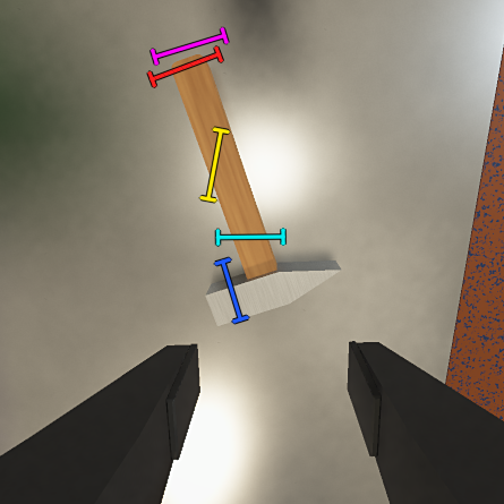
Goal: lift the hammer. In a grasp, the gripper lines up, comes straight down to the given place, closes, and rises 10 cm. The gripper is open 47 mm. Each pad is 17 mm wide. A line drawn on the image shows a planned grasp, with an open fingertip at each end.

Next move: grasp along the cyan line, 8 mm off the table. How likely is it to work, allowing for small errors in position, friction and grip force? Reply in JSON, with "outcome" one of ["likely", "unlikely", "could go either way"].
{"outcome": "likely"}
